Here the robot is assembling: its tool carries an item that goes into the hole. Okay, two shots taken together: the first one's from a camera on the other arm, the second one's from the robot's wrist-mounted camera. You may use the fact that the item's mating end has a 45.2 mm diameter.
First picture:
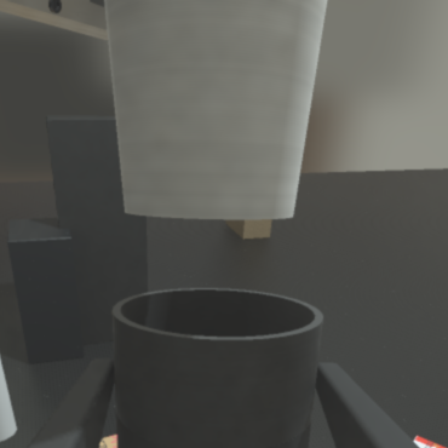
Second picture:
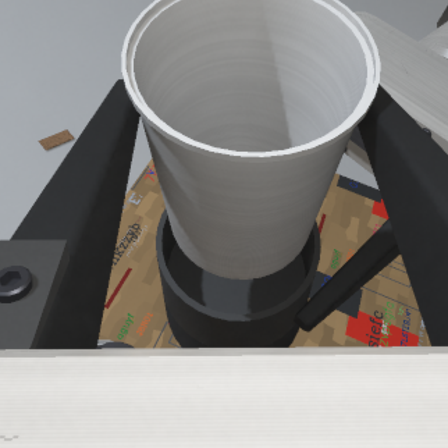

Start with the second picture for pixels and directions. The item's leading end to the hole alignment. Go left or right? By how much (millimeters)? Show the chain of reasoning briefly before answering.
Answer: Leading end at [240, 211], hole at [238, 237]
Gap along the axis ≈ 25.8 mm
Pushed straight in, it lands at [238, 248]
Its miss has a component of 0.8 px right
Scale that way ≈ 2.82 px/mm
Offset = 0.8 / 2.82 = 0.3 mm
Answer: Left, 0.3 mm
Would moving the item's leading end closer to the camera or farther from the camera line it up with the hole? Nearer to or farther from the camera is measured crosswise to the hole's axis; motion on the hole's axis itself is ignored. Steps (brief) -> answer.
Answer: The second picture: leading end at [240, 211], hole at [238, 237]
The first picture: leading end at [208, 213], hole at [217, 309]
Let g be the gap along the axis, d the offset away from the second picture's camera, and s the offset to the right in the second picture
s ≈ 0.3 mm
In the second picture it looks 8.2 mm out along the axis: 0.46 g + 0.89 d = 8.2
In the first picture it looks 25.8 mm out along the axis: 0.97 g - 0.16 d - 0.17 s = 25.8
Solving: g = 26.0 mm, d = -4.2 mm
Answer: Farther
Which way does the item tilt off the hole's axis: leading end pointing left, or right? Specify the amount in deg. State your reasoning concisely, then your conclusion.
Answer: Leading end at [240, 211]
50 mm back along its center line: [246, 110]
If it were straight, that would be at [246, 110]
The difference has a component of 0.0 px left
At about 3.92 px/mm, that's 0.0 / 3.92 = 0.0 mm
Its tail end leans asin(0.0 / 50) = 0° that way
Answer: 0 degrees
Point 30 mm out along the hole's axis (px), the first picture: [221, 198]
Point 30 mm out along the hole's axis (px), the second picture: [240, 192]
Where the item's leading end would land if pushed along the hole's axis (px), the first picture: [205, 306]
